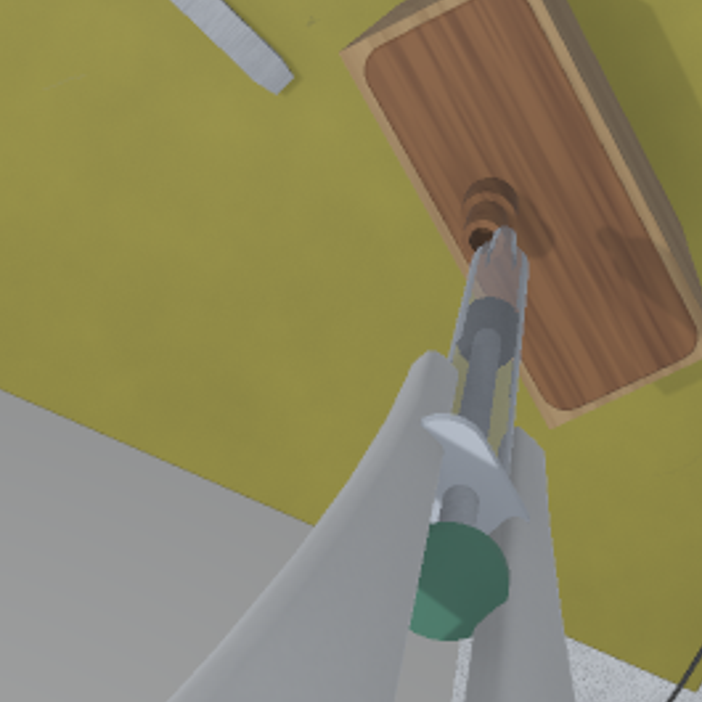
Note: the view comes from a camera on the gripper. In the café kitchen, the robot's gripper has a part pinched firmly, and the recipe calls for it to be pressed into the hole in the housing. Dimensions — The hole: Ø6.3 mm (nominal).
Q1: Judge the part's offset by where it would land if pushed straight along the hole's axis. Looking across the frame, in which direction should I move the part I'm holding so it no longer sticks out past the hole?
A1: To the left.
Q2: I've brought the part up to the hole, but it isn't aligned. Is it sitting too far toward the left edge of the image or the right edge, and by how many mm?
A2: The right edge, 4 mm
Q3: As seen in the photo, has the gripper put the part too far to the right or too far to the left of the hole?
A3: It has put it too far to the right.
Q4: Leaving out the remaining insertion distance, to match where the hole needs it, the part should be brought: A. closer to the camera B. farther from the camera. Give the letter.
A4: B
